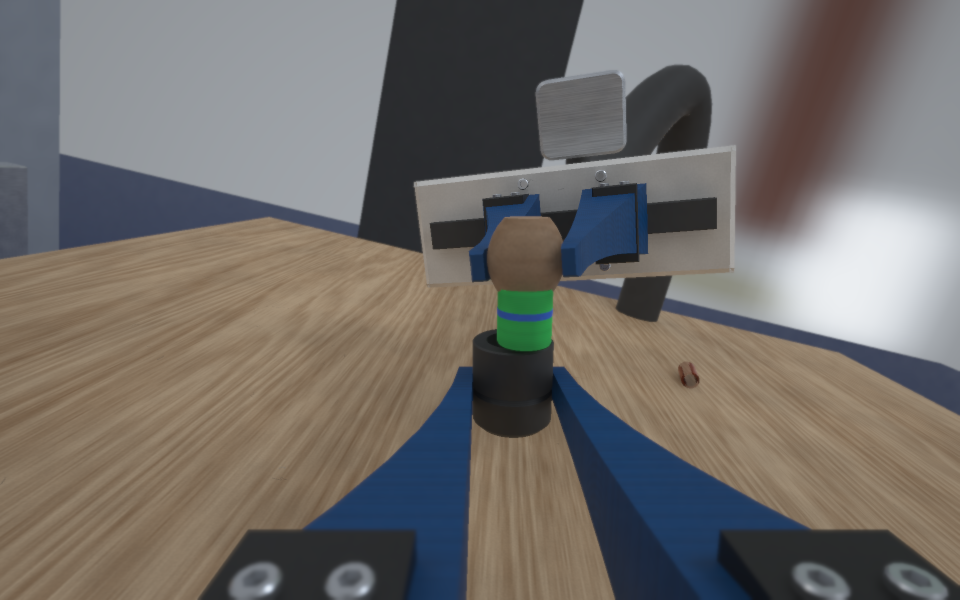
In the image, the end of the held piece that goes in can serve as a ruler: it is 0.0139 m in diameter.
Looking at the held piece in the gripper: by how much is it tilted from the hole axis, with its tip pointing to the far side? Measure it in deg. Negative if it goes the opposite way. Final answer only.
0
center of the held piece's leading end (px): [524, 342]
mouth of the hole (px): [513, 339]
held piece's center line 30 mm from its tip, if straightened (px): [526, 224]
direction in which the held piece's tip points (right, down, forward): [0.00, 0.97, 0.24]
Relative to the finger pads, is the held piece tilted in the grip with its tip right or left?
left
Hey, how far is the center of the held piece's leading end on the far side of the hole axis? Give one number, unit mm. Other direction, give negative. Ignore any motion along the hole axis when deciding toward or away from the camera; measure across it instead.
-6
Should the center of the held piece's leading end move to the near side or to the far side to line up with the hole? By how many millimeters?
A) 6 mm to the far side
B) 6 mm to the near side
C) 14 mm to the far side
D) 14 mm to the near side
A
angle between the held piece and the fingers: 90°
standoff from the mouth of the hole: 1 mm
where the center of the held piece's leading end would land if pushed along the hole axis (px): [523, 347]
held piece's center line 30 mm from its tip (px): [526, 224]
